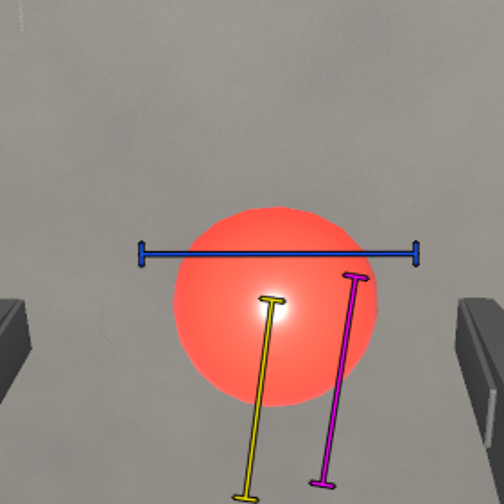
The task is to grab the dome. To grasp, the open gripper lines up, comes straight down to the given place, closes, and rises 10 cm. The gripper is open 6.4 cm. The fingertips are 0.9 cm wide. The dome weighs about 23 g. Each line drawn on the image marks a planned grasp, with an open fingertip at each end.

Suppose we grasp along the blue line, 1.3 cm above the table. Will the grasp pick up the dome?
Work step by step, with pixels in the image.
Open fingertips: [141, 254] and [415, 253]
Way in: clear.
The fingers overlap it by 0.8 cm from their tips.
They meet a corner or a slope.
That's too steep for friction to hold.
Answer: No.
